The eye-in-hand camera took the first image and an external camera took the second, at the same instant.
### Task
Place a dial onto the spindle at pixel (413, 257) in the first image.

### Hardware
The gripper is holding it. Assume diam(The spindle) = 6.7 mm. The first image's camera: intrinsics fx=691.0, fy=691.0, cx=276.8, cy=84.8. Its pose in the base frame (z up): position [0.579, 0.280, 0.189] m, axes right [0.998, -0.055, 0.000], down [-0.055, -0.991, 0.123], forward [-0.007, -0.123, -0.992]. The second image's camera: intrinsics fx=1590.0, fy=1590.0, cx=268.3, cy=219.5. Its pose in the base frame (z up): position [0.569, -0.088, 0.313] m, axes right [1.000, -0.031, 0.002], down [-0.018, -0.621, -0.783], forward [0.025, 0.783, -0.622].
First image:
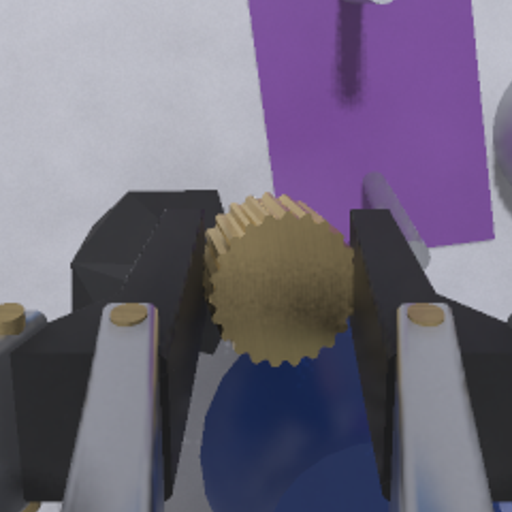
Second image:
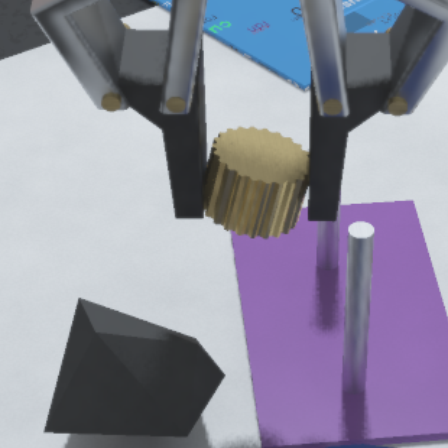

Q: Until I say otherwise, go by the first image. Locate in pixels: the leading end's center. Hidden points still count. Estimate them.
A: (266, 260)

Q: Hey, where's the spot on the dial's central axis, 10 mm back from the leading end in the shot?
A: (277, 277)

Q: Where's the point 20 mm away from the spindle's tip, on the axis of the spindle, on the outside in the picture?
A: (436, 301)

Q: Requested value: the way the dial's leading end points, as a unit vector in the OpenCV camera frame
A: [-0.22, -0.04, 0.97]

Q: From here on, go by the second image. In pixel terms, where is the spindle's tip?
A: (361, 229)

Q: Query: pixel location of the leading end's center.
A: (248, 208)

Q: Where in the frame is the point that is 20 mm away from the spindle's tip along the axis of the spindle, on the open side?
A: (364, 166)

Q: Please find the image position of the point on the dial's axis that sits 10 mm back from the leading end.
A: (257, 176)

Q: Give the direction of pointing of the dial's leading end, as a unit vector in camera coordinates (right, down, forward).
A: [-0.23, 0.81, 0.55]

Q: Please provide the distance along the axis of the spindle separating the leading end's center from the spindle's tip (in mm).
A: 5

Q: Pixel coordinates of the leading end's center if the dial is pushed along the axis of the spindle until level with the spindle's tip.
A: (248, 224)

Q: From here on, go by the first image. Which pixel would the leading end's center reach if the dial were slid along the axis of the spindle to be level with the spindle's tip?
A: (266, 250)

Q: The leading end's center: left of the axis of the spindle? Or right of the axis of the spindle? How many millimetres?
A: 28 mm left

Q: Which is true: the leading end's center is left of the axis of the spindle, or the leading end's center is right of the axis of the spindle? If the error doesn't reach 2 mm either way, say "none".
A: Left

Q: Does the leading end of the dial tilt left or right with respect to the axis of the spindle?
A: Left

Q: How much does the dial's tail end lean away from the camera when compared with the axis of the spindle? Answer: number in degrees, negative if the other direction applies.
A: -1.4

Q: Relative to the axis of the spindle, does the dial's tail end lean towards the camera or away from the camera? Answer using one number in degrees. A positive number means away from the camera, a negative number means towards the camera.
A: -1.4

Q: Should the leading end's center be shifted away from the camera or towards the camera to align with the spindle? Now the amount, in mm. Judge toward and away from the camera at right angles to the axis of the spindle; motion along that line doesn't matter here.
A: 8 mm away

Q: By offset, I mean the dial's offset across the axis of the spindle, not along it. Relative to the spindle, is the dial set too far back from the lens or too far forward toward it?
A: Too far forward toward the lens, 8 mm.

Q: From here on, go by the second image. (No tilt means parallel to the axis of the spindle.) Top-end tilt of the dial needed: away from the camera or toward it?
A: The top end needs tilting 4.8° toward the camera.

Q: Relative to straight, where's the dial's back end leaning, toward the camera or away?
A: It's leaning away from the camera.
